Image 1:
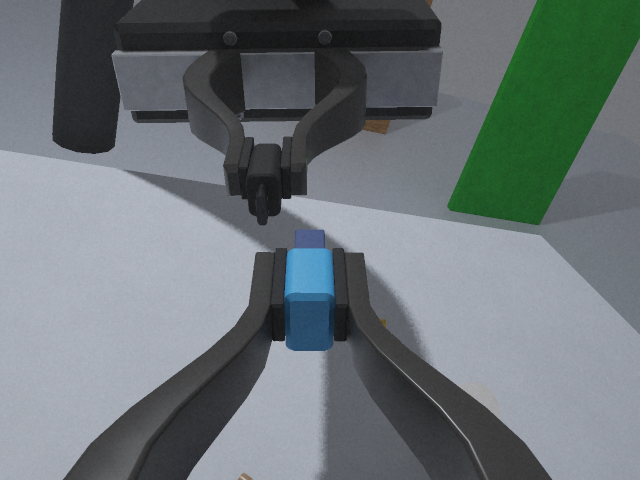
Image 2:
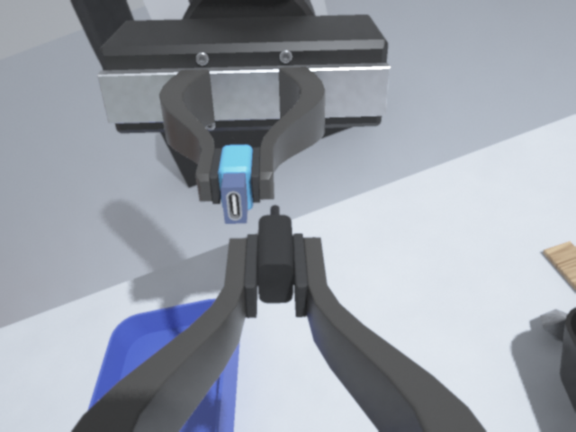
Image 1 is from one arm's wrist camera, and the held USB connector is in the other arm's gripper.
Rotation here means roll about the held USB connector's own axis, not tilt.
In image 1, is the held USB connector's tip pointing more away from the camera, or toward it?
toward
